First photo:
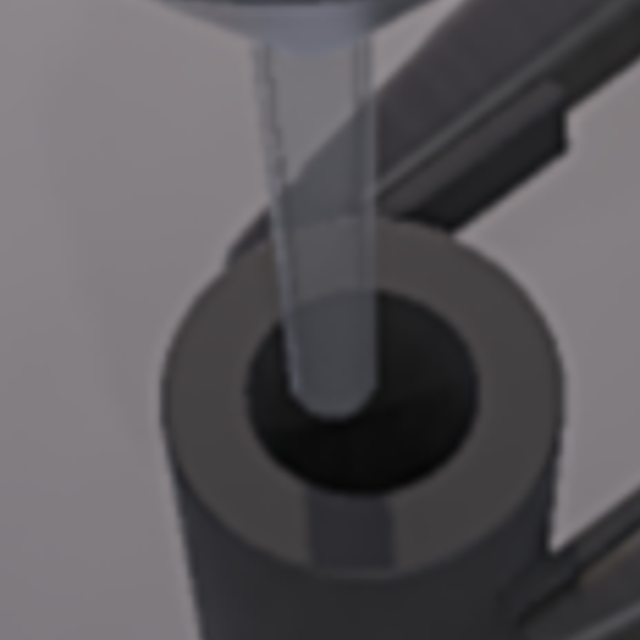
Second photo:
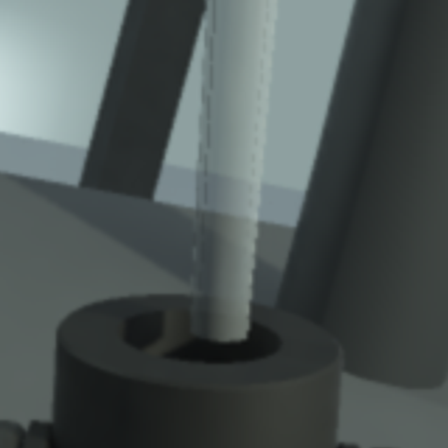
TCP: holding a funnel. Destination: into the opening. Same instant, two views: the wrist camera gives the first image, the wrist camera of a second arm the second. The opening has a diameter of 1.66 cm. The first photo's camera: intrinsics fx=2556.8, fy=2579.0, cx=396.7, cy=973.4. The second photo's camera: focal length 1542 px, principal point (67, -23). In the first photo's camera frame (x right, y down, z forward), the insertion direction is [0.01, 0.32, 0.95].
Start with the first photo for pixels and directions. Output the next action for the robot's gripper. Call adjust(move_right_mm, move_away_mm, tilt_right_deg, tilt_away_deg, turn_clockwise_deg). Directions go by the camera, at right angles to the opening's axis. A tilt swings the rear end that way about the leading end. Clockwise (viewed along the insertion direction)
adjust(2.0, -1.0, 0, 0, 0)
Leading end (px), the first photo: (332, 378)
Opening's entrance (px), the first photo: (362, 391)
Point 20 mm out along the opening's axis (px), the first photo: (355, 218)
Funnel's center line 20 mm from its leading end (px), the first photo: (322, 203)
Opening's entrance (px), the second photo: (198, 335)
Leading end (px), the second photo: (218, 331)
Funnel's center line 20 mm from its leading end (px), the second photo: (231, 135)
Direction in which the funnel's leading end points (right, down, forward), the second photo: [-0.06, 0.99, 0.09]
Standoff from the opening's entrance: 0.2 mm
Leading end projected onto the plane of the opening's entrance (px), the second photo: (218, 333)
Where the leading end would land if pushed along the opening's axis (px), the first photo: (332, 380)

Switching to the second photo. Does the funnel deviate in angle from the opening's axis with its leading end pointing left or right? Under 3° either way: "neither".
neither

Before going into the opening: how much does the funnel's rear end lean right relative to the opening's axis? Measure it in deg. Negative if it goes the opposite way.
0.3

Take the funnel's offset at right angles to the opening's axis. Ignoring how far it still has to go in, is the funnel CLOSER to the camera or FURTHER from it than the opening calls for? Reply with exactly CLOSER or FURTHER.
FURTHER

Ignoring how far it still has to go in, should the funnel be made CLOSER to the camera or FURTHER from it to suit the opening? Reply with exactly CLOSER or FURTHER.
CLOSER
